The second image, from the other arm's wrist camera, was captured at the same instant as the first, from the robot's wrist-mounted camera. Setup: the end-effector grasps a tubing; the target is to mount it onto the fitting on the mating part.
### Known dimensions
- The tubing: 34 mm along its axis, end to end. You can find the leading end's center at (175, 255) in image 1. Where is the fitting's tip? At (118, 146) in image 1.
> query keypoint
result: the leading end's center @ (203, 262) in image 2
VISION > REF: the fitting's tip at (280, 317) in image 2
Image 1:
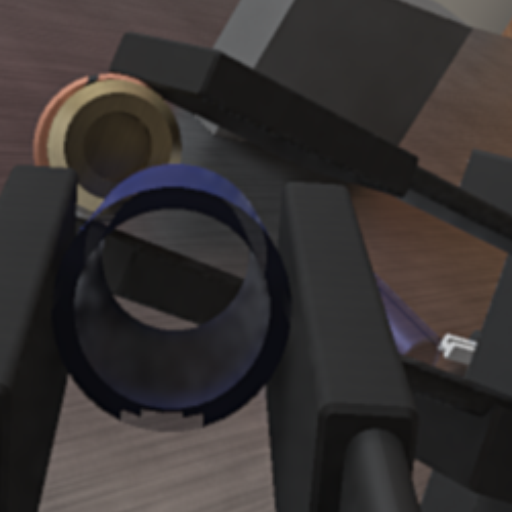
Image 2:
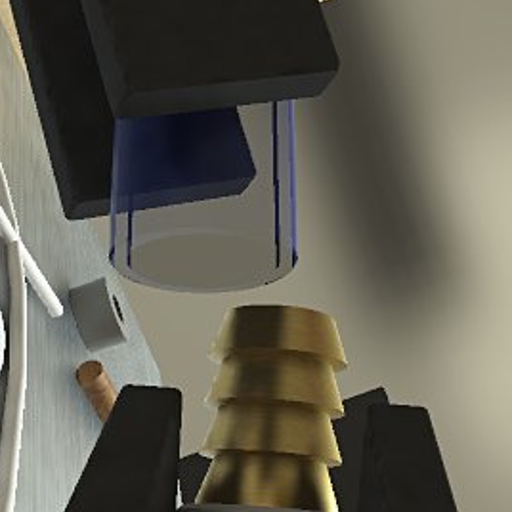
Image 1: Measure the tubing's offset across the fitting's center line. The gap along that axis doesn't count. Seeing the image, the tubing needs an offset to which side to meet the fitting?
The left

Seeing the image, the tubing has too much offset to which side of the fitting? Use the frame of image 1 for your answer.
The right

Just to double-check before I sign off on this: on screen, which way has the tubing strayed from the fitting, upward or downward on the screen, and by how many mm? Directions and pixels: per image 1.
Downward, 12 mm

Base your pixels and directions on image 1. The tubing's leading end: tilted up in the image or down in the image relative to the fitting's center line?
up

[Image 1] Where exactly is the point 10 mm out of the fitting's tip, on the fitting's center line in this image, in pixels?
(123, 145)

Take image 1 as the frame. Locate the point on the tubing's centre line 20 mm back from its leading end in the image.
(173, 282)

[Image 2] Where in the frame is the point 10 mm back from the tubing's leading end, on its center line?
(204, 180)

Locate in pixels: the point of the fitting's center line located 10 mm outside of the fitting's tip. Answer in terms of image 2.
(286, 237)

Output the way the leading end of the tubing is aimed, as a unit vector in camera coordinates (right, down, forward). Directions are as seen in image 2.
[0.02, 0.92, -0.39]

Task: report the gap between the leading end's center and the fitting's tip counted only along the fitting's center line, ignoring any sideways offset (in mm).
3

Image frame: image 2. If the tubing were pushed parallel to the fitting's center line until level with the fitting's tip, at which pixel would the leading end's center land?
(201, 289)

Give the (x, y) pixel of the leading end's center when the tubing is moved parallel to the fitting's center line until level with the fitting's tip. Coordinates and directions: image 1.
(172, 252)

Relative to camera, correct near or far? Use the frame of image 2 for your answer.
Far

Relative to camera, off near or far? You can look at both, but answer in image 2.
Near
